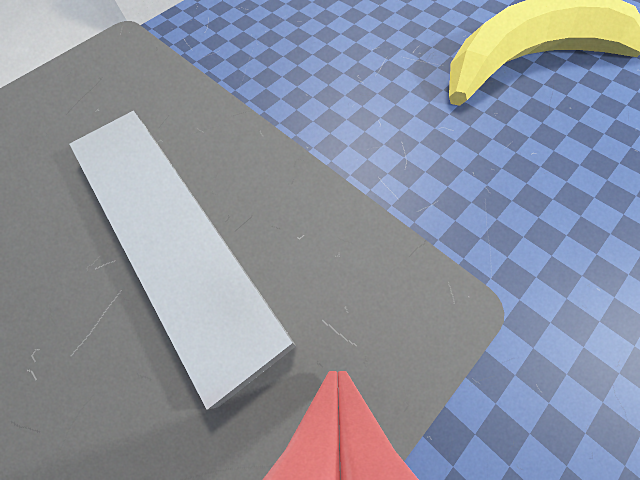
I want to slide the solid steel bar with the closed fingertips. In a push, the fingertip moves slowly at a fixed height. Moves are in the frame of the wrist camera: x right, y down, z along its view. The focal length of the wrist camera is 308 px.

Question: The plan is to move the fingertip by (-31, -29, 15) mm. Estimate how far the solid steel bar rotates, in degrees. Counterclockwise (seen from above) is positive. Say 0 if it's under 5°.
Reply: 0

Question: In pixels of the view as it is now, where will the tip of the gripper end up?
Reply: (266, 299)

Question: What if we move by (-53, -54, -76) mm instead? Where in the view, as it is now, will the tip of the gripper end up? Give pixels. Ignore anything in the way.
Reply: (26, 249)
